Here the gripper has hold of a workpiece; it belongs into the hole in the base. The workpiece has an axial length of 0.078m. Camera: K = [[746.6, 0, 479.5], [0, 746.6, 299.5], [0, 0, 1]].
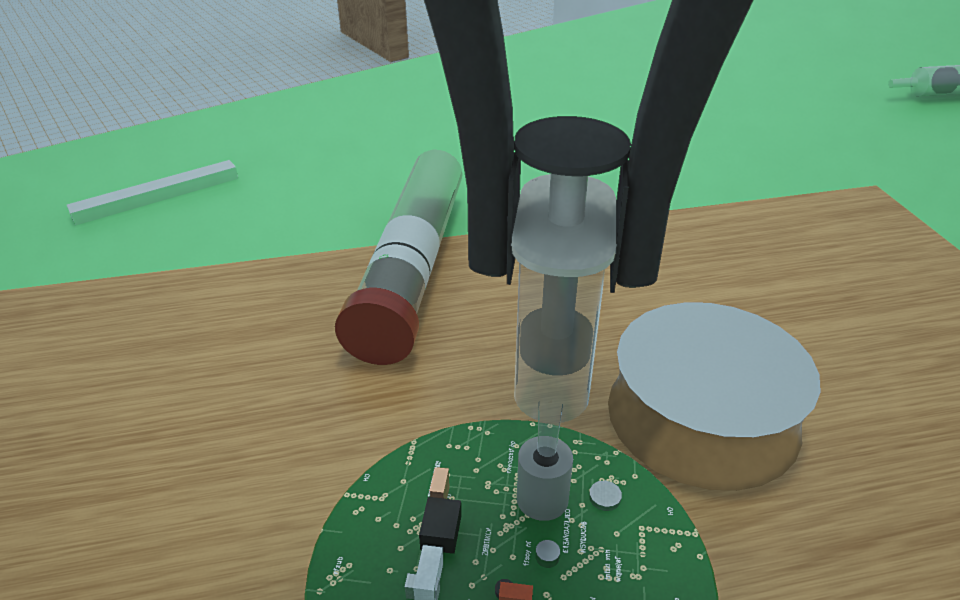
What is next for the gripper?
It's lined up and straight, so guide it straight in.

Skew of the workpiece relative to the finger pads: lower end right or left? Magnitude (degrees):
0 degrees

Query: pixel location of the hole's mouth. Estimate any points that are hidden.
(545, 456)

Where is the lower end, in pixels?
(547, 449)

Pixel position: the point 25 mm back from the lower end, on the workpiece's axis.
(553, 371)

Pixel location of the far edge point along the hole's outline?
(546, 446)

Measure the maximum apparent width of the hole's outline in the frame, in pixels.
26

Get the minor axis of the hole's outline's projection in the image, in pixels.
20

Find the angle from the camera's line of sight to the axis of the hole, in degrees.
40

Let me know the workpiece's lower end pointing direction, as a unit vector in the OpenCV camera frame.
[0.00, 0.79, 0.62]

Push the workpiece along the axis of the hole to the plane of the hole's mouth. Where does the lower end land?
(546, 457)

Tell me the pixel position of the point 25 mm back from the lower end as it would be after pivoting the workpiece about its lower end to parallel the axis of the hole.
(553, 371)

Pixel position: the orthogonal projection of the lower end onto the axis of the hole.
(546, 449)

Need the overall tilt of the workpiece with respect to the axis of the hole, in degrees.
0
